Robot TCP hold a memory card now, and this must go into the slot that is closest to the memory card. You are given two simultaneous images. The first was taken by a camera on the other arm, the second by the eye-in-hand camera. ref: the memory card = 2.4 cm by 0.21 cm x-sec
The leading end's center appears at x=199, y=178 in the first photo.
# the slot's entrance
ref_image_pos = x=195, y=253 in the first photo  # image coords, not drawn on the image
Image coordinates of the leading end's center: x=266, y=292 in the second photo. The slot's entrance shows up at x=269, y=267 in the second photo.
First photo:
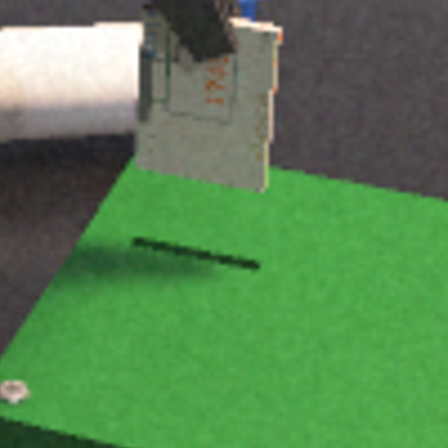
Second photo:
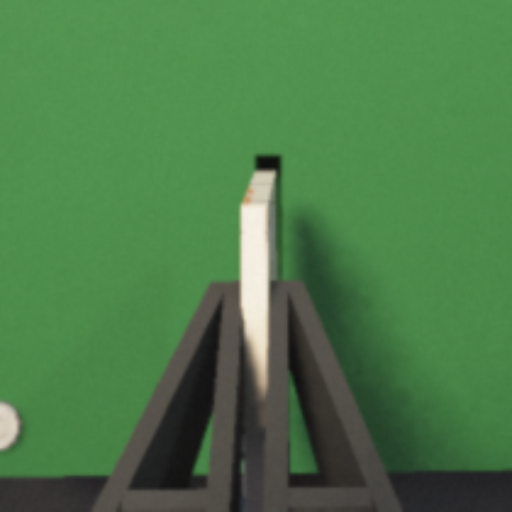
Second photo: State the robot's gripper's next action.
It's lined up and straight, so slide it straight in.
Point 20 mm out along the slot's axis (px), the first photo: x=200, y=161
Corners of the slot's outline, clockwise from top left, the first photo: x=134, y=236, x=261, y=262, x=257, y=271, x=128, y=244
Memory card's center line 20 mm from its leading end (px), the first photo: x=206, y=79
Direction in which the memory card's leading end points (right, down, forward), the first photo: [-0.06, 0.85, 0.52]
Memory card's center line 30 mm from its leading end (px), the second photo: x=256, y=358
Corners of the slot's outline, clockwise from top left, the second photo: x=254, y=154, x=281, y=154, x=284, y=383, x=256, y=383
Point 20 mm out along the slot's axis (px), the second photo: x=265, y=299
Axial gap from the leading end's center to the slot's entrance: 1.64 cm
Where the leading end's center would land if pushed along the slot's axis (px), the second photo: x=269, y=266
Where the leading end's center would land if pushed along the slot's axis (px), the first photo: x=195, y=253
